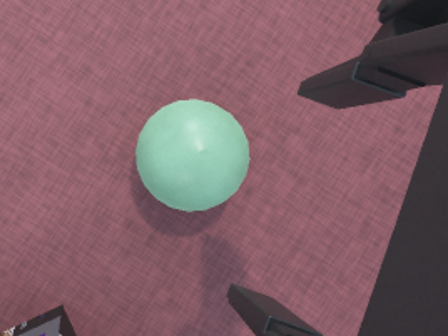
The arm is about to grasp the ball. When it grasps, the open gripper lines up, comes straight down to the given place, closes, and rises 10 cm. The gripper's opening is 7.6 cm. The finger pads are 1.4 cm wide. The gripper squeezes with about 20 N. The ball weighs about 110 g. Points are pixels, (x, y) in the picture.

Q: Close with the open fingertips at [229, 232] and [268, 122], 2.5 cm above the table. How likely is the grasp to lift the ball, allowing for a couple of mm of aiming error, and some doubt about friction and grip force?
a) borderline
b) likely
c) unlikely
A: c
